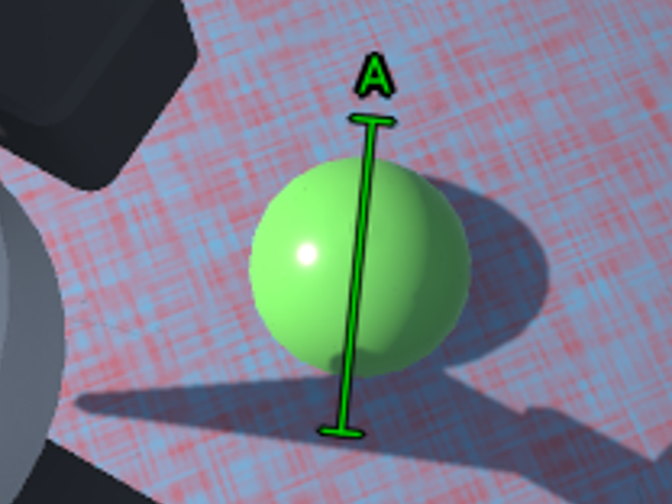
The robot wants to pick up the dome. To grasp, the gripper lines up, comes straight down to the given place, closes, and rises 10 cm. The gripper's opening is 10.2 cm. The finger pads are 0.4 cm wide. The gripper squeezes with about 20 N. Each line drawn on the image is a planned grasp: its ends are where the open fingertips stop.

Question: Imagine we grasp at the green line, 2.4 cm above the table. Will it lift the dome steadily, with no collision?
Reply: No.
